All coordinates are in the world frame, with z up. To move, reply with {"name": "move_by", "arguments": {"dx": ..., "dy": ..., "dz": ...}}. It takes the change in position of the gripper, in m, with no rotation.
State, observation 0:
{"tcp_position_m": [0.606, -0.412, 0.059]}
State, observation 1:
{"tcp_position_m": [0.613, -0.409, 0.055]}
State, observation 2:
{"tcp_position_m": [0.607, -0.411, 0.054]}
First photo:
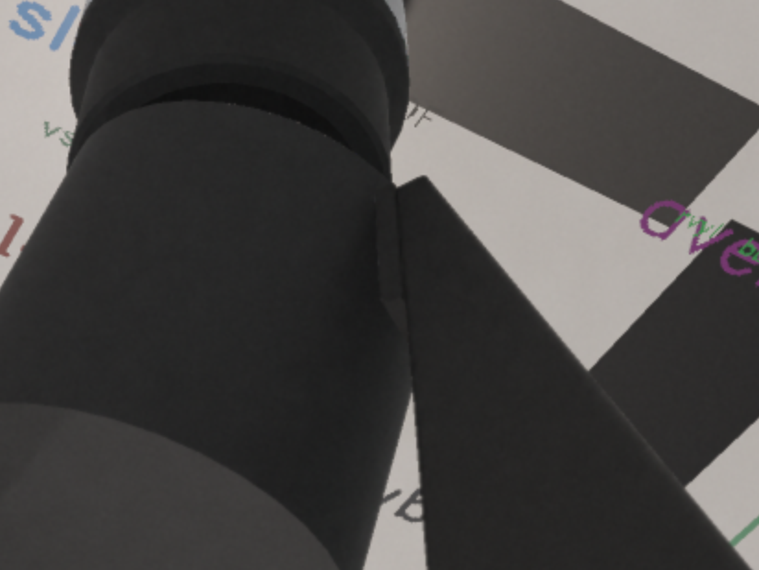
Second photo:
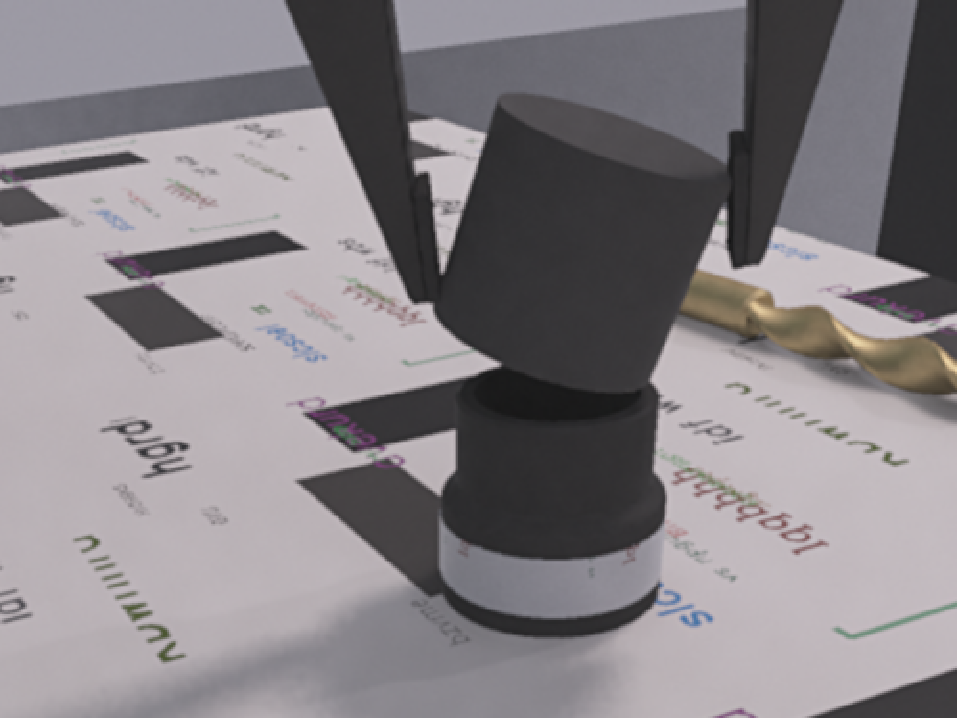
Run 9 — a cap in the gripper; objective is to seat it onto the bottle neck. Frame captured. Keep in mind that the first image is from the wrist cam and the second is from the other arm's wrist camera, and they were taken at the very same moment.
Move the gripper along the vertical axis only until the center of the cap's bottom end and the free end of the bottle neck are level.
{"name": "move_by", "arguments": {"dx": 0.000, "dy": 0.000, "dz": -0.008}}

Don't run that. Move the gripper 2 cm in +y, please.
{"name": "move_by", "arguments": {"dx": 0.000, "dy": 0.020, "dz": 0.000}}
